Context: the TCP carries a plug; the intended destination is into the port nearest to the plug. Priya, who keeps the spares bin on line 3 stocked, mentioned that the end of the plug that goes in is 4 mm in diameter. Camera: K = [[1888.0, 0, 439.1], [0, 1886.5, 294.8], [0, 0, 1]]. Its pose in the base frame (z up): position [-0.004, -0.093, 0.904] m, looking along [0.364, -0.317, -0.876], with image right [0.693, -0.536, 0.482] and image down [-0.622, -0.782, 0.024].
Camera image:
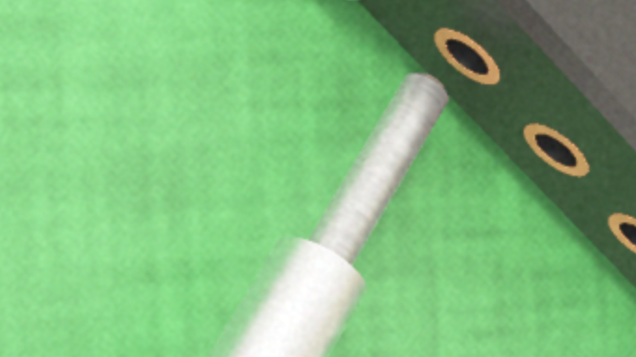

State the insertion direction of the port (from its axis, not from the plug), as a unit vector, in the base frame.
[0.98, 0.20, 0.00]
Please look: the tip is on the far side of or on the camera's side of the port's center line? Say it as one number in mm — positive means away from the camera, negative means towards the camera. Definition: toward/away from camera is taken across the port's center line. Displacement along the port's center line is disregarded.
0.8
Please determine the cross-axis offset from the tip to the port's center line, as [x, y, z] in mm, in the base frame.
[0.1, -0.7, 1.1]
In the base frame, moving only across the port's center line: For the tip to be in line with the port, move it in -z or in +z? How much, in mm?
+z, 1.1 mm
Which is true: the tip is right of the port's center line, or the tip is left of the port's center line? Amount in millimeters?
left, 1.0 mm
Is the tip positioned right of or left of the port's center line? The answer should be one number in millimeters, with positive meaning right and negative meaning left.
-1.0
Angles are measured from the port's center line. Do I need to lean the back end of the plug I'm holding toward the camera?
No.
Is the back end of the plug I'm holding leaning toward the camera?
Yes.
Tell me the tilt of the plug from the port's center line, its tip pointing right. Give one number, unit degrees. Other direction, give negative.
-6.8
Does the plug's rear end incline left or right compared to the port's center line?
right
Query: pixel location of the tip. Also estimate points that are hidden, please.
(429, 83)
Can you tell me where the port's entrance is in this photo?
(467, 56)
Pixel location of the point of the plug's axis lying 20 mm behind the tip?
(309, 287)
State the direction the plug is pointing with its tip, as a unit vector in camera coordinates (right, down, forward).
[0.46, -0.82, 0.35]
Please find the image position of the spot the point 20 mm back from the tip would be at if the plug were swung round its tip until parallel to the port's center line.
(280, 274)
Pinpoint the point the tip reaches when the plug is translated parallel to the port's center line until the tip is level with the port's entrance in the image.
(454, 51)
